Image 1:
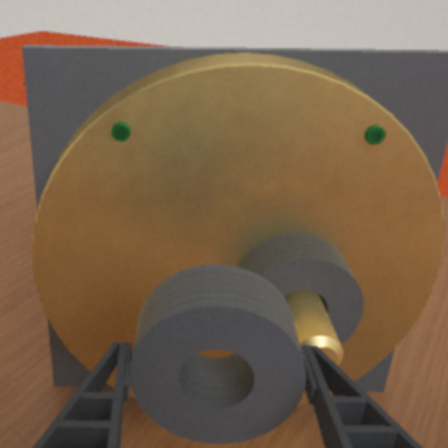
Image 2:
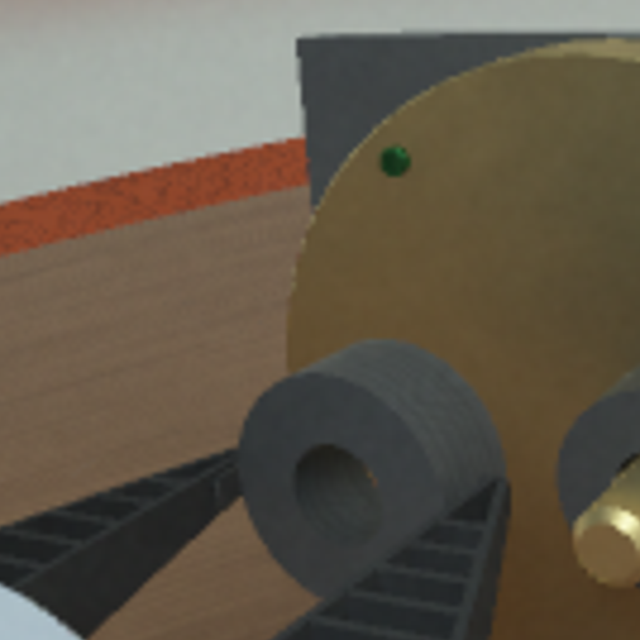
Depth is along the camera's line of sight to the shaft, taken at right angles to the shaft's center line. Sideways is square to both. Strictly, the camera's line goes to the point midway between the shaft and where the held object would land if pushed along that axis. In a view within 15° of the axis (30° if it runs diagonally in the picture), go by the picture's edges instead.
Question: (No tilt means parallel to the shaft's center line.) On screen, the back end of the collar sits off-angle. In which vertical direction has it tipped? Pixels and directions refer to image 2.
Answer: Up

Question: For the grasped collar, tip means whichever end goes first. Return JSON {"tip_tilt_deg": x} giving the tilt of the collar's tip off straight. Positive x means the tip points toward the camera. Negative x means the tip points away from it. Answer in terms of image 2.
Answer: {"tip_tilt_deg": 1.7}

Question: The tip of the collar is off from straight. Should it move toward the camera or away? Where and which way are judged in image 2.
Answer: away

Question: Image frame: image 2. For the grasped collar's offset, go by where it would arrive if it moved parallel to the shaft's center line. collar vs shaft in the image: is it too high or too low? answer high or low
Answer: high

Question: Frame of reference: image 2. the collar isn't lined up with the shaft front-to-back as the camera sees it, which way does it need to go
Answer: forward, toward the camera

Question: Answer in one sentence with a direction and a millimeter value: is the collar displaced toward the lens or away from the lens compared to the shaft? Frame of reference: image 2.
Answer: It is displaced 10 mm away from the lens.
